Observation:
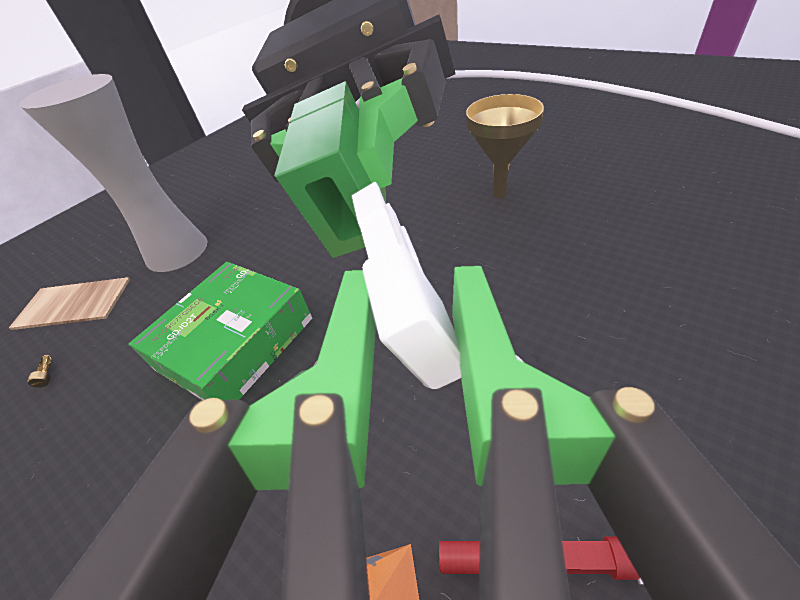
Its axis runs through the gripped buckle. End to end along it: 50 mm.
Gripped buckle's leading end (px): (380, 213)
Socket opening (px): (335, 211)
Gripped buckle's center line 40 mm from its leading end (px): (416, 320)
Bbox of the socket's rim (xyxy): [302, 175, 364, 242]
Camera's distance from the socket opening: 11.9 cm
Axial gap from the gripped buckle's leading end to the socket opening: 4.8 mm
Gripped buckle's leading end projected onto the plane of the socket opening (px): (380, 203)
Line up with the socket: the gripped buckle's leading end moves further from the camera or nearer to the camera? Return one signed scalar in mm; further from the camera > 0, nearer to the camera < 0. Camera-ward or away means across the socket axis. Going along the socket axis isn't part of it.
+3.4
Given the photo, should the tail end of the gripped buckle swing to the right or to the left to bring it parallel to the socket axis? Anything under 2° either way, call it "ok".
Left
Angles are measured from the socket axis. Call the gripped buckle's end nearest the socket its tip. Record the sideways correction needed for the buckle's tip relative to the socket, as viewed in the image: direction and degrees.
Right, 10°
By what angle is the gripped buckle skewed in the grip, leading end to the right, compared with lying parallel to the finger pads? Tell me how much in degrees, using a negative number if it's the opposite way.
-13
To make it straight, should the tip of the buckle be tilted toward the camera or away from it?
The tip should be tilted 4° toward the camera.
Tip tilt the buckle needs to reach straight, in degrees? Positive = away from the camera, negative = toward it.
-4°
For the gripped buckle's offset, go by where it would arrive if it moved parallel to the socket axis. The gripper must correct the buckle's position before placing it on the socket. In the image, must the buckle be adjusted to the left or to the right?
To the left
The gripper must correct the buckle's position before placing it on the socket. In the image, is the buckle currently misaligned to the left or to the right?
To the right
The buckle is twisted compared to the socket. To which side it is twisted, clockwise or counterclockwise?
Counterclockwise
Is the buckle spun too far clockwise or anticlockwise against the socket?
anticlockwise
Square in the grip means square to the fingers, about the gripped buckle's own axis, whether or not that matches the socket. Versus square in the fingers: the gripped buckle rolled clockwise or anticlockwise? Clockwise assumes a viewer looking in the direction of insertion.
Anticlockwise
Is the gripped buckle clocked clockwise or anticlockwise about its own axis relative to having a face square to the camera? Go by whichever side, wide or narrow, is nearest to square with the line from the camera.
Anticlockwise
